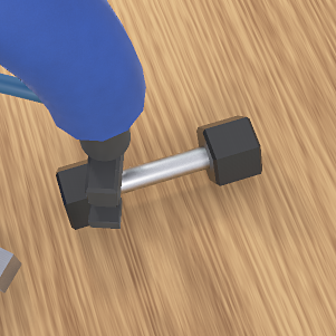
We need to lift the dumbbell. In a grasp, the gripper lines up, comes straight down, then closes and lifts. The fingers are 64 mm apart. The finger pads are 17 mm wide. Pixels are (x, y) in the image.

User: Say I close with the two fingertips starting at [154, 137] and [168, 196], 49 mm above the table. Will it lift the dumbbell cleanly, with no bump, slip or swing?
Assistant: No
